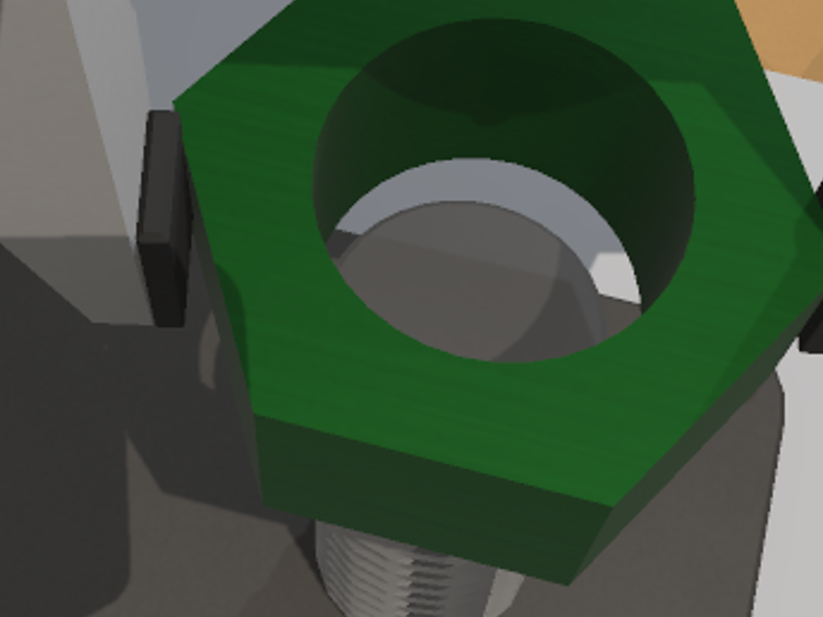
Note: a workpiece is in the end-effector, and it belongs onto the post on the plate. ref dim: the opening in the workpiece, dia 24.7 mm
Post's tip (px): (462, 327)
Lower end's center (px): (476, 304)
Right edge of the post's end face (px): (599, 354)
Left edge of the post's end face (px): (327, 300)
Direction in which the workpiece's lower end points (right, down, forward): [-0.03, 0.40, 0.92]
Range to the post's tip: 13.7 cm
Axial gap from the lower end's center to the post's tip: 6.1 mm
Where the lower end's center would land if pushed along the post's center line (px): (470, 336)
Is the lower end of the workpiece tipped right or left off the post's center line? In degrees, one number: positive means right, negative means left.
-0.4
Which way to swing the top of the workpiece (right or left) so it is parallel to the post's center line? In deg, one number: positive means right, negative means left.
-0.4
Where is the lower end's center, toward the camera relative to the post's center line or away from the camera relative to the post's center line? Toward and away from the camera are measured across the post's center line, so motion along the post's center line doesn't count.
Toward
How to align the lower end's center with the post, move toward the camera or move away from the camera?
Away
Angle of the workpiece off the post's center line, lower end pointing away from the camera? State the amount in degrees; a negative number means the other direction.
1.1
